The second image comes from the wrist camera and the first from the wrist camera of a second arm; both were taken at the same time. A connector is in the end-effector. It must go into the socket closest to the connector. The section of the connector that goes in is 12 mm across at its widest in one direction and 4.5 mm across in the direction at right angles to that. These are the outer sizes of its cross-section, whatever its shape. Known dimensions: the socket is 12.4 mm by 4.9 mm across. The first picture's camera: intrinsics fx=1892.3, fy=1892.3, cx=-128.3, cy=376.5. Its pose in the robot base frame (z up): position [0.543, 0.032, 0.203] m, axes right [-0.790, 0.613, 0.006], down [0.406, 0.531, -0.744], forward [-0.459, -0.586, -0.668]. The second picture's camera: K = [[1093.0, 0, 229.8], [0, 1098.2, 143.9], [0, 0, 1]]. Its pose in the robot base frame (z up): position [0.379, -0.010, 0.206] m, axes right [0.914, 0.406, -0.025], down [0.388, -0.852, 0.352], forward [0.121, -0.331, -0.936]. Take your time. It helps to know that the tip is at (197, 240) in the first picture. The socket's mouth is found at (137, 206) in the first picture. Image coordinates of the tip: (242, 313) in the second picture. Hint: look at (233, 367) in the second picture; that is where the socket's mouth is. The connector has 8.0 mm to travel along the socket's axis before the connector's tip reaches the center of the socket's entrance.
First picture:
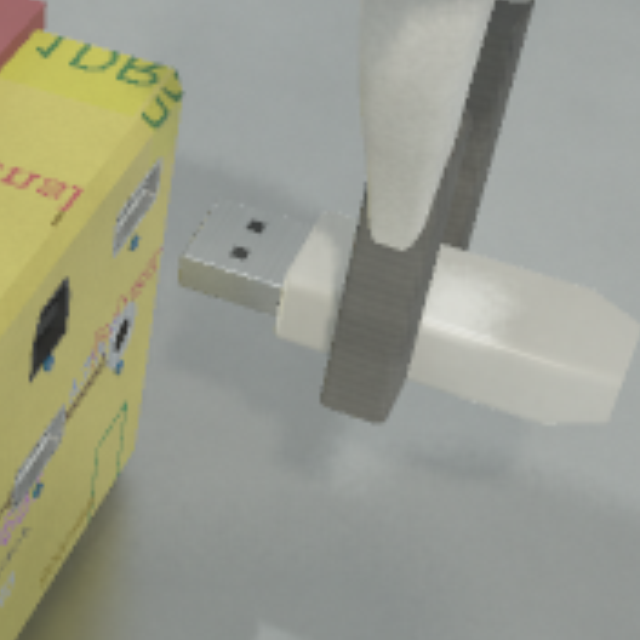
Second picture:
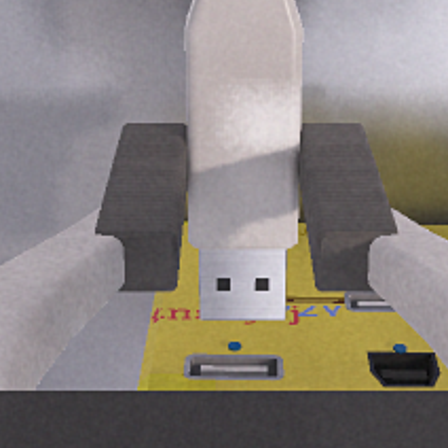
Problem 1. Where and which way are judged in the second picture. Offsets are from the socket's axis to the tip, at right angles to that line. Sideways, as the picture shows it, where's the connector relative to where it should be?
Too far right
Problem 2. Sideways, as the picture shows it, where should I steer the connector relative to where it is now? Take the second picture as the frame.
Further left
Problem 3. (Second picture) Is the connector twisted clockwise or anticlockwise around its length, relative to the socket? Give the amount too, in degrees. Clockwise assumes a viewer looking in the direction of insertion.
1 degree anticlockwise
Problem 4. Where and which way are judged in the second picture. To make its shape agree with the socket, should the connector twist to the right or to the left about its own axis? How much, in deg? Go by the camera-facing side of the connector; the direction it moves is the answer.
1 degree left
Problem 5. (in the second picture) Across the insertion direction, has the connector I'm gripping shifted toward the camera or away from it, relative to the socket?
It has shifted away from the camera.
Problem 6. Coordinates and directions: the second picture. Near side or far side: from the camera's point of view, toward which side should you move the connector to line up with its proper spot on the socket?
Near side
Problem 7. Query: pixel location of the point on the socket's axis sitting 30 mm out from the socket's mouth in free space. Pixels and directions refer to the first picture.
(392, 285)
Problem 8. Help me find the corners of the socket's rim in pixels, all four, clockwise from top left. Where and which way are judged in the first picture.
(159, 161), (155, 195), (114, 252), (118, 217)
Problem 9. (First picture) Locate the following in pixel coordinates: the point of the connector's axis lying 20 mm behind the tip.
(369, 294)
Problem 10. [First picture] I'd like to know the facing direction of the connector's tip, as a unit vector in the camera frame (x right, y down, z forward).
[-0.88, -0.32, 0.35]
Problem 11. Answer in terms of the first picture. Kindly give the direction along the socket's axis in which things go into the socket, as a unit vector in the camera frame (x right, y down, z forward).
[-0.88, -0.32, 0.35]
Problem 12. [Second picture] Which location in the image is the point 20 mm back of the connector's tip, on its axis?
(243, 180)
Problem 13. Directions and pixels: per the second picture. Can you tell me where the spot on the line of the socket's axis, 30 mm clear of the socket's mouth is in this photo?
(234, 170)
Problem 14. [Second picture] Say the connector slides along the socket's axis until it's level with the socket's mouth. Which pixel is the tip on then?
(242, 362)
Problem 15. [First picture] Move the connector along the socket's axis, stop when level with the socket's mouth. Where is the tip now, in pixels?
(132, 220)
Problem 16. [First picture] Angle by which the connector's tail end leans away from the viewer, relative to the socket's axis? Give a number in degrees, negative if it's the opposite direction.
0
